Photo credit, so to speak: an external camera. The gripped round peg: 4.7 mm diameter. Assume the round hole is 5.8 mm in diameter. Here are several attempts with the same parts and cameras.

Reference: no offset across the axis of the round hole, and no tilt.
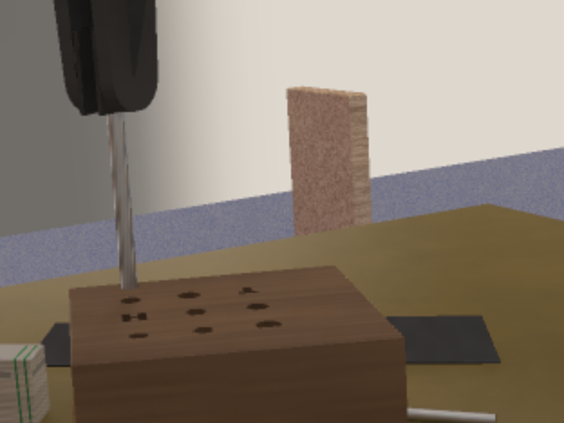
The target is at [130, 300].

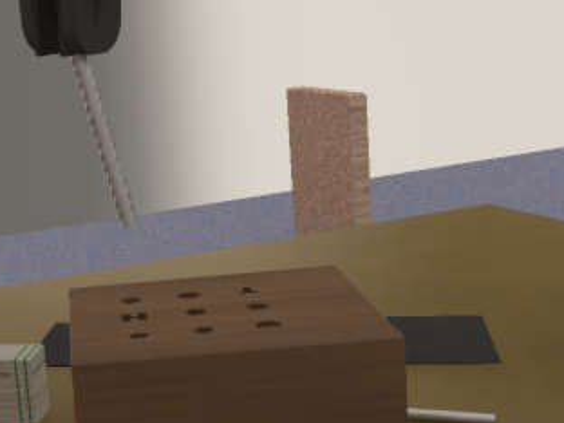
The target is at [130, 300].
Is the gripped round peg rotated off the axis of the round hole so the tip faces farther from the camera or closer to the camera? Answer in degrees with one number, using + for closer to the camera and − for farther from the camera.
8
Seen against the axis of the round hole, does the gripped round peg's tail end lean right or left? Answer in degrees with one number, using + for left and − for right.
12

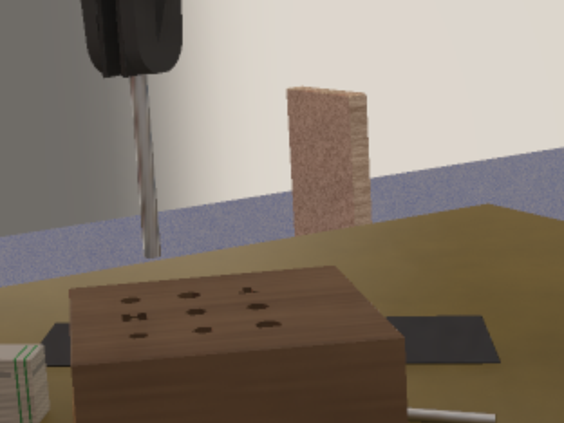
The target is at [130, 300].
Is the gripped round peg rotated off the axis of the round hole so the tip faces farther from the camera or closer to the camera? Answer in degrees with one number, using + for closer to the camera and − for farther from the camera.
0
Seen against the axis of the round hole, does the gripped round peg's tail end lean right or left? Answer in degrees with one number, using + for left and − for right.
0
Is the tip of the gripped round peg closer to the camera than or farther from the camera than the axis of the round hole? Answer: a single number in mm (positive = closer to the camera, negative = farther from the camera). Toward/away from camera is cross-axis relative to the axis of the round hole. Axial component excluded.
6.6

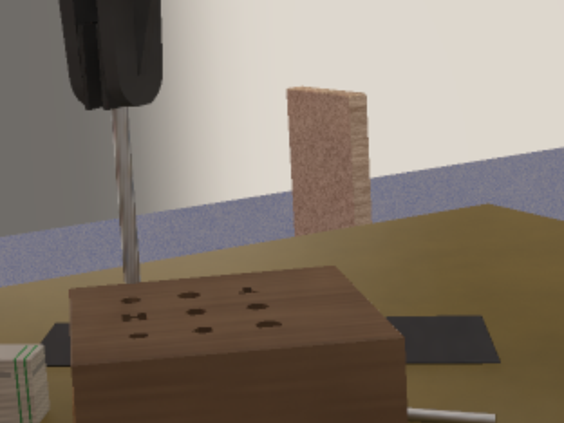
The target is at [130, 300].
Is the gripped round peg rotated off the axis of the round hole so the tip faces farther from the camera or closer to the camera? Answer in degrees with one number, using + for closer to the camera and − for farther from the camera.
-1
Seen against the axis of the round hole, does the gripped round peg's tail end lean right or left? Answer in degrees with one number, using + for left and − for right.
0
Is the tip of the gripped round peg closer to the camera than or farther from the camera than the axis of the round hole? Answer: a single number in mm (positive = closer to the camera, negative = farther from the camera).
-1.2

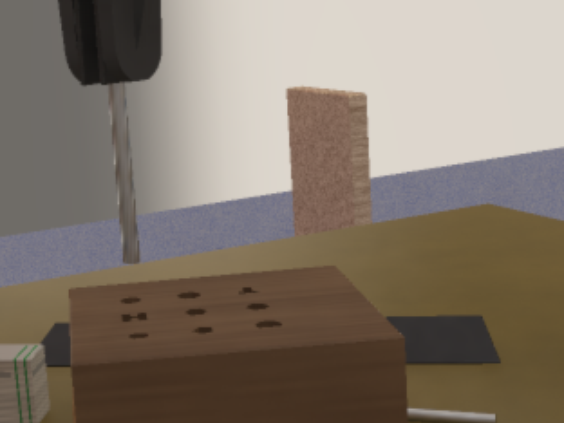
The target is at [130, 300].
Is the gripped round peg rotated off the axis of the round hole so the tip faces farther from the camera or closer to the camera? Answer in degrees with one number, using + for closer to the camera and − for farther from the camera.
-3
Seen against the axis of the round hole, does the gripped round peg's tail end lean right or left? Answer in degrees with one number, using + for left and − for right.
0
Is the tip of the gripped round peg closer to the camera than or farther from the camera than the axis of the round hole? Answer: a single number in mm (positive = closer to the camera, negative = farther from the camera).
5.2

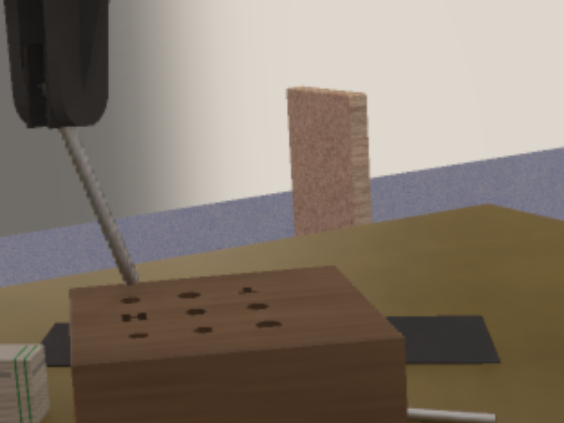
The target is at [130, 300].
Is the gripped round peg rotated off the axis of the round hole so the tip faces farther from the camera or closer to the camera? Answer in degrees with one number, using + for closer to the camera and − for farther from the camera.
-5
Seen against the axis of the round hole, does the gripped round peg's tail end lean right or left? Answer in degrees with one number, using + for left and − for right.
17
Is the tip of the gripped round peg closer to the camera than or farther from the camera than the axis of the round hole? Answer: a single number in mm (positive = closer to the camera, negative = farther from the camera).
-9.6

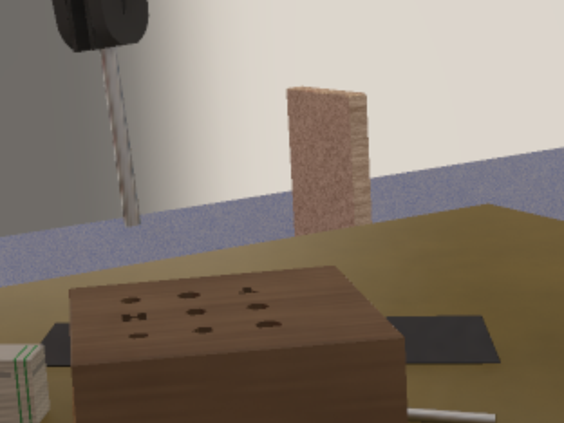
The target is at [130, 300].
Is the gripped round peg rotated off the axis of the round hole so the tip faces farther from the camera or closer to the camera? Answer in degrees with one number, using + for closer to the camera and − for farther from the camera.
3
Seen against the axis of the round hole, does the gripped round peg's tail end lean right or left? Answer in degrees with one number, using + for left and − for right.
3
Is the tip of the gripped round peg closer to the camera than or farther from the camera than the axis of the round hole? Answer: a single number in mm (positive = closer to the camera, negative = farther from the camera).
-3.6

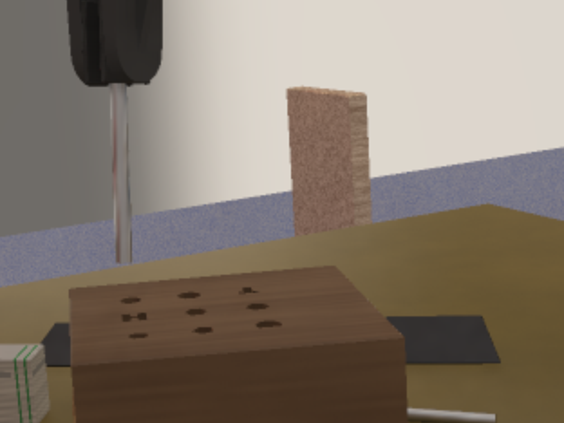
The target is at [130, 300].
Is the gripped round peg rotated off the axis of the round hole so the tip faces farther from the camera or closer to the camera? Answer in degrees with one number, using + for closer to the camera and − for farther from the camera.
10
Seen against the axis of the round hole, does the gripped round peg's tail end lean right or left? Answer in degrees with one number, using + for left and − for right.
-3
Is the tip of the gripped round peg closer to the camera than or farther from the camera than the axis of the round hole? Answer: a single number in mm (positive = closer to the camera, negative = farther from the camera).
-0.8
